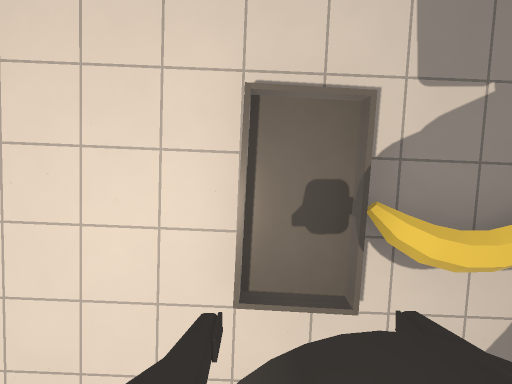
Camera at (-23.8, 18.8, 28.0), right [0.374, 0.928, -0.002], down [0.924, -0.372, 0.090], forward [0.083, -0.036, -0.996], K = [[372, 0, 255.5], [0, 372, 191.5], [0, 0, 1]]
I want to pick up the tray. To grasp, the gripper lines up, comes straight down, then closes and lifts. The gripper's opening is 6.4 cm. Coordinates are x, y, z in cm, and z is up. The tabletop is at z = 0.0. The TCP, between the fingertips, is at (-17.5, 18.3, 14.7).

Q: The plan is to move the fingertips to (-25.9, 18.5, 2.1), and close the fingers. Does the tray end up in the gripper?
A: Yes.

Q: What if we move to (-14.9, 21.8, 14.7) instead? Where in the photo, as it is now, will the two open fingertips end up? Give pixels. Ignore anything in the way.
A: (336, 349) and (508, 348)

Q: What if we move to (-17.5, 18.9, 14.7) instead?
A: (237, 316) and (410, 314)

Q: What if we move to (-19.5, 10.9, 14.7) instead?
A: (21, 345) and (191, 343)

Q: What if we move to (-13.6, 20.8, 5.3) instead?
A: (297, 298) and (399, 297)

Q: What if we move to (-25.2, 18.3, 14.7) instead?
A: (140, 128) and (320, 126)

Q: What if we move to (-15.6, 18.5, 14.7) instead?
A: (245, 365) and (416, 363)

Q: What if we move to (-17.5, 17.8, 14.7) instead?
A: (210, 326) and (381, 324)
